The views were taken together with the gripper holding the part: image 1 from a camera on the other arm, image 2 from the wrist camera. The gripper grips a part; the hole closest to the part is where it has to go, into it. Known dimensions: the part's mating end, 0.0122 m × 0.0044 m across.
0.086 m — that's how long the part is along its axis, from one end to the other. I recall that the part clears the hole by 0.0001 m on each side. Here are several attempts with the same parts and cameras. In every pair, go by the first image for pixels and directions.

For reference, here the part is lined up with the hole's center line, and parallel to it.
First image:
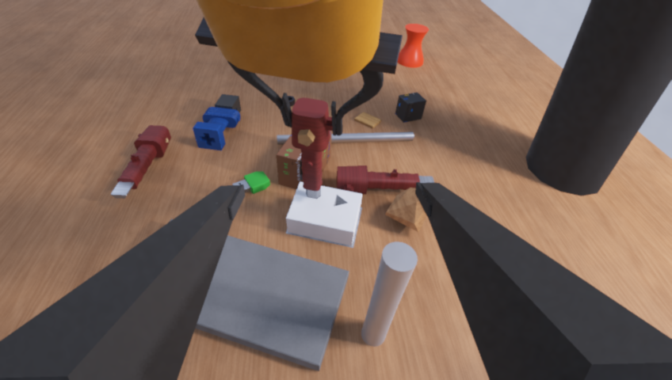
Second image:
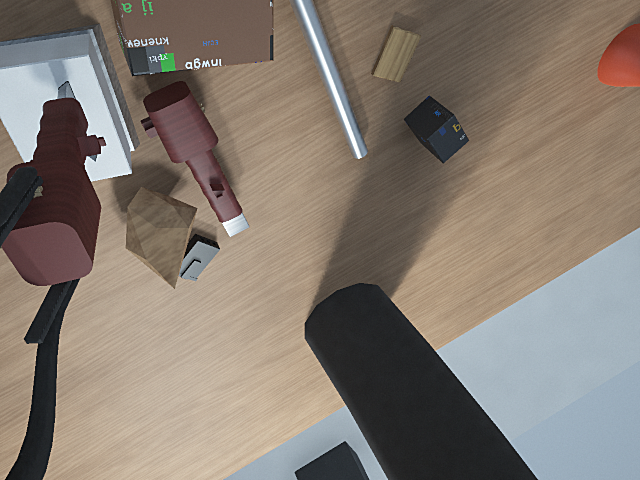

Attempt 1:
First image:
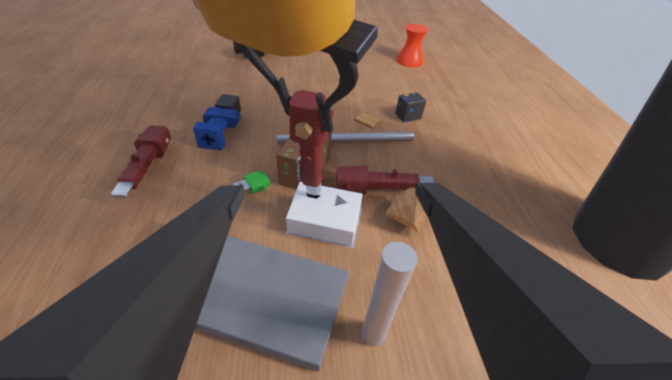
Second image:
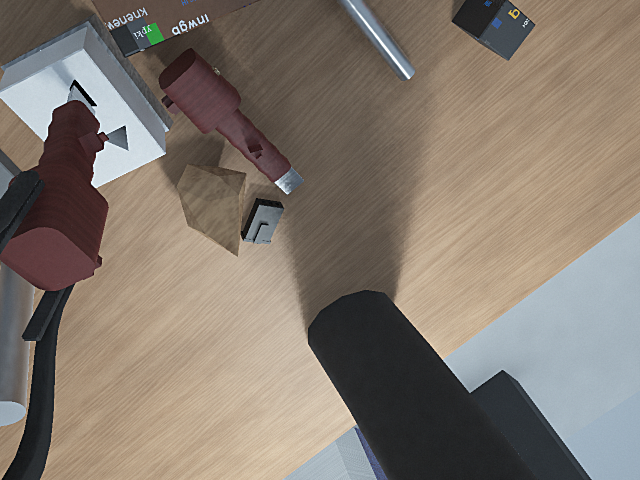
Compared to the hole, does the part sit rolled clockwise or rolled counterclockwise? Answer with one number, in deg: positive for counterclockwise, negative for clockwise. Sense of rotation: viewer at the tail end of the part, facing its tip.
-1
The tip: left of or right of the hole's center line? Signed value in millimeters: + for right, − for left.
0.0
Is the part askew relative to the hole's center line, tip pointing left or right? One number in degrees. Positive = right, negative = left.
1
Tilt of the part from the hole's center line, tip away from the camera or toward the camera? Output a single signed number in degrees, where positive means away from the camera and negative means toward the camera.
-1
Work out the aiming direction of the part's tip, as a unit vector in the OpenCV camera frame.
[-0.02, 0.64, 0.77]
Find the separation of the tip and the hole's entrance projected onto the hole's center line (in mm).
4.4 mm

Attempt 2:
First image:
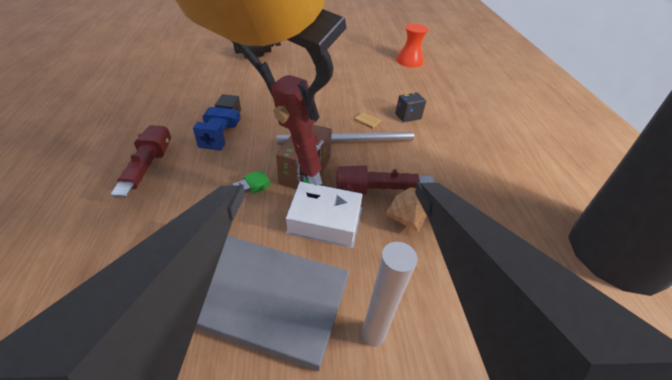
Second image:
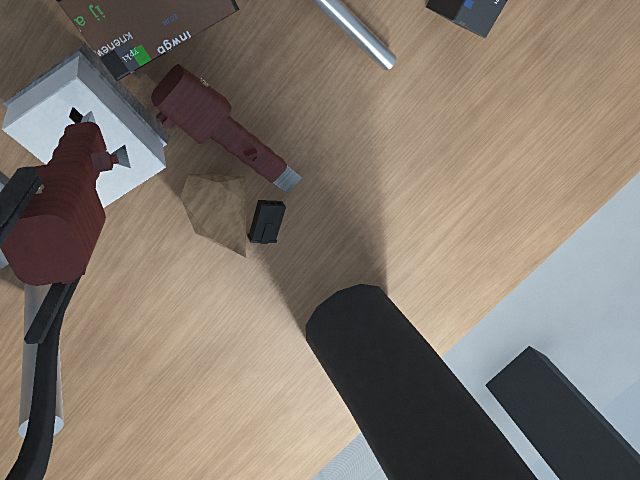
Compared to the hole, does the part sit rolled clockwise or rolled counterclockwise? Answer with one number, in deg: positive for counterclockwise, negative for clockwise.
-25
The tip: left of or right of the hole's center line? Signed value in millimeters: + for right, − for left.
1.6
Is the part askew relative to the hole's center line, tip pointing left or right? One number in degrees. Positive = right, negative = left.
9
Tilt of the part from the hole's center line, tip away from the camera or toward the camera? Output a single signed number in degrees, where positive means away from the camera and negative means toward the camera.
-3
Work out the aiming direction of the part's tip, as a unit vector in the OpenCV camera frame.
[0.13, 0.66, 0.74]
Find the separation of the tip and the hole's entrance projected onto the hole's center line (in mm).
10.2 mm

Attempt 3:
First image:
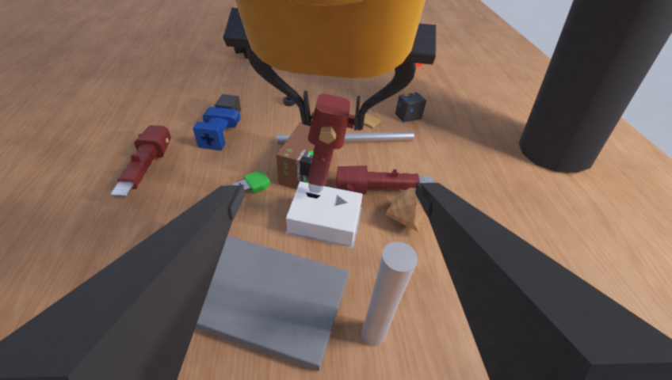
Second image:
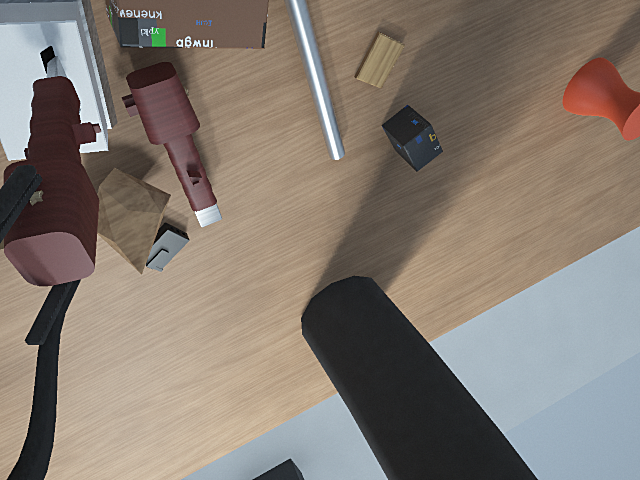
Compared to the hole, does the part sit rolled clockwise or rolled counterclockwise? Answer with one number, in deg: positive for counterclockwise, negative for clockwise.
6
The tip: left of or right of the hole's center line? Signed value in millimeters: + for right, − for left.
1.9
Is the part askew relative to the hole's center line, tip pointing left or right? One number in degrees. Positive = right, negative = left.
-8
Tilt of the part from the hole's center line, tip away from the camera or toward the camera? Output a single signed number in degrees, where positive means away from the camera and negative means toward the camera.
3
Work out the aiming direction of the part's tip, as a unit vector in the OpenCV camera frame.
[-0.17, 0.58, 0.79]
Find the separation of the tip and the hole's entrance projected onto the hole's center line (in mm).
4.5 mm
